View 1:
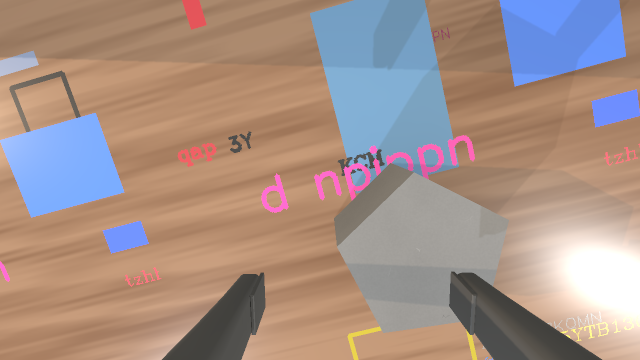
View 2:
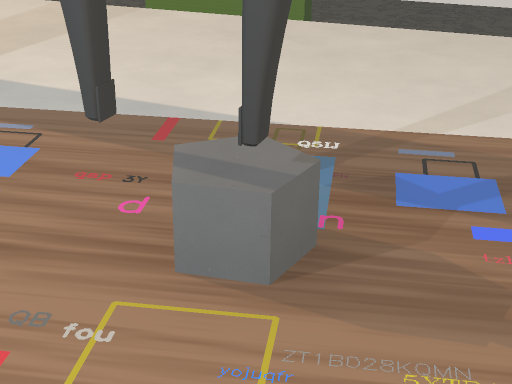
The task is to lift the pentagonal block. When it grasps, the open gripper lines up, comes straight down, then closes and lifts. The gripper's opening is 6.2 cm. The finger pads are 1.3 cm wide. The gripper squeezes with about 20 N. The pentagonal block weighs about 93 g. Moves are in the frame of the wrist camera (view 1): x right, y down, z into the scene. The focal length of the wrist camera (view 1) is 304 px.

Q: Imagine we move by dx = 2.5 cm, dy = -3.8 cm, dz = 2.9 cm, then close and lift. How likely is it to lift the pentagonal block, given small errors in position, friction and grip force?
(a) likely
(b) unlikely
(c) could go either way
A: b

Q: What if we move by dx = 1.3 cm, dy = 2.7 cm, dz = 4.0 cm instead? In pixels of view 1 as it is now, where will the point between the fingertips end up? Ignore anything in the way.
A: [375, 315]

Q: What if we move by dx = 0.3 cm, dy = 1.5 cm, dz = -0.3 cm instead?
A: [368, 338]

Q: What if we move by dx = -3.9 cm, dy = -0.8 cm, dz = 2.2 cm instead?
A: [255, 250]

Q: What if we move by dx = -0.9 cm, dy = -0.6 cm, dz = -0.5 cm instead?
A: [330, 274]
